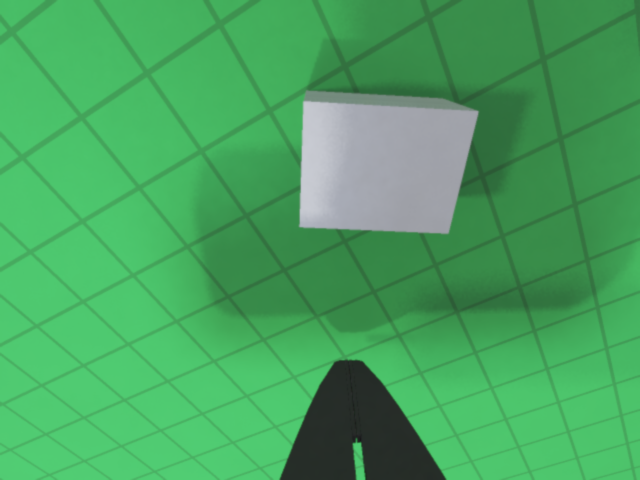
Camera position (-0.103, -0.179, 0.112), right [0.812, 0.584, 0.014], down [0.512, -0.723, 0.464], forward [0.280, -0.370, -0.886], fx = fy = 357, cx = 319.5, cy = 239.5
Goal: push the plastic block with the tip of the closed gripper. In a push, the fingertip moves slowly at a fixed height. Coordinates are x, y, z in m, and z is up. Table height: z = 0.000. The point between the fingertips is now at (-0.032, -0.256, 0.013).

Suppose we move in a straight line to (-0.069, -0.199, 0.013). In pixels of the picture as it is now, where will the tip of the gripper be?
(368, 191)

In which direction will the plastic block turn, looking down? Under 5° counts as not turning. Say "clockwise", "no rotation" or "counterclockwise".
no rotation

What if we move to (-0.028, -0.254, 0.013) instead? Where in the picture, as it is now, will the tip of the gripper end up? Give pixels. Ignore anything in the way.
(360, 364)

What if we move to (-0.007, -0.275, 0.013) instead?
(368, 414)
